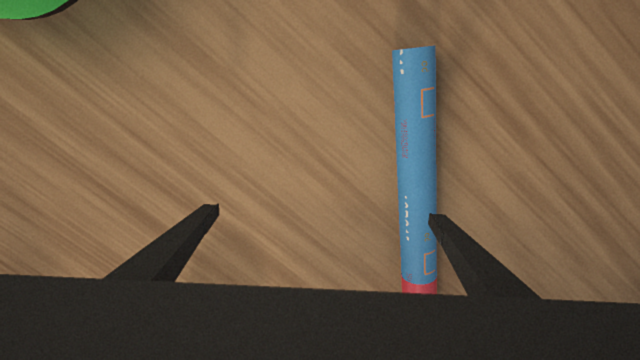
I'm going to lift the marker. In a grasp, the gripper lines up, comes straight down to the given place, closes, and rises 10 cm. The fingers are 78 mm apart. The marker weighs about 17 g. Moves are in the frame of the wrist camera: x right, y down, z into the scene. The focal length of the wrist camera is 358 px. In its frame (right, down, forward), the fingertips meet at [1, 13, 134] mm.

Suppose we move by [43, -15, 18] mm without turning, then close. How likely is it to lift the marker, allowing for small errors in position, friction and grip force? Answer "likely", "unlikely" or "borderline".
likely

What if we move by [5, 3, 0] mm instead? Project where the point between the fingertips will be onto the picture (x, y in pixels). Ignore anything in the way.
[335, 223]

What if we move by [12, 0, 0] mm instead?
[354, 213]
